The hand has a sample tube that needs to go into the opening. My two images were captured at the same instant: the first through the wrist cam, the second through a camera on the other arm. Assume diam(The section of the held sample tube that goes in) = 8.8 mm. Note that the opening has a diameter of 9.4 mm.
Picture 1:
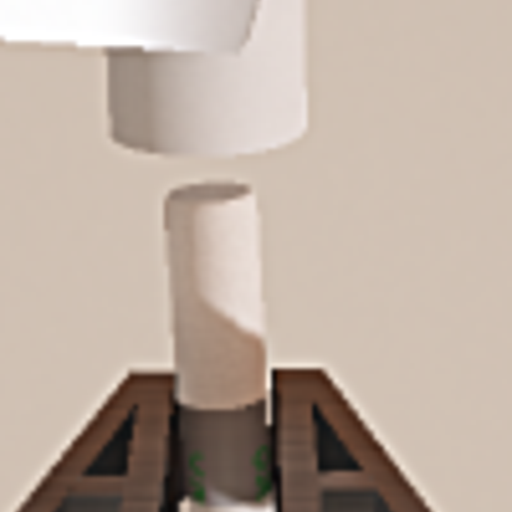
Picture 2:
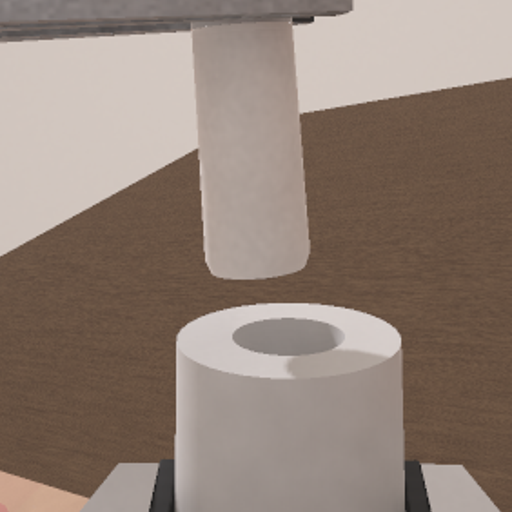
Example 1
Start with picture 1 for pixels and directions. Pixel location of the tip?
(209, 192)
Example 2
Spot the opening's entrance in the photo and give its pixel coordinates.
(207, 128)
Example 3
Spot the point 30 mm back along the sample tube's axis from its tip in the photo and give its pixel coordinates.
(228, 486)
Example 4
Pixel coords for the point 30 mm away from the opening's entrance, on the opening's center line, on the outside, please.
(216, 417)
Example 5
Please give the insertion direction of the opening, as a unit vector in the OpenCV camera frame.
[-0.01, -0.92, -0.40]
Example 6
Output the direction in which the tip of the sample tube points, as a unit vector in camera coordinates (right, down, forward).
[-0.05, -0.94, -0.34]
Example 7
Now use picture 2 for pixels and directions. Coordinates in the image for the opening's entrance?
(288, 335)
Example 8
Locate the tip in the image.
(258, 267)
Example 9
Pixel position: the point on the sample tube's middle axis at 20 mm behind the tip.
(242, 28)
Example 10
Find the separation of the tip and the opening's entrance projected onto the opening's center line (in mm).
6 mm
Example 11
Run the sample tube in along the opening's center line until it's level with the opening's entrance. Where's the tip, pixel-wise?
(258, 337)
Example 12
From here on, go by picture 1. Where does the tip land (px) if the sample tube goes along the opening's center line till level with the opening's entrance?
(207, 135)
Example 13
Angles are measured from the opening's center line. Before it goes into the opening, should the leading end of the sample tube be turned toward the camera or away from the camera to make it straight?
toward
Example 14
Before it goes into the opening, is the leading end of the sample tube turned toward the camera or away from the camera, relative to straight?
away
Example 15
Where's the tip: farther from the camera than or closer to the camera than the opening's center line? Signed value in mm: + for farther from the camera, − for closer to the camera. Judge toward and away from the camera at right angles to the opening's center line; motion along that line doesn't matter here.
-3
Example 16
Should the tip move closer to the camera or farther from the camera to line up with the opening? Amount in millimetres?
farther, 3 mm
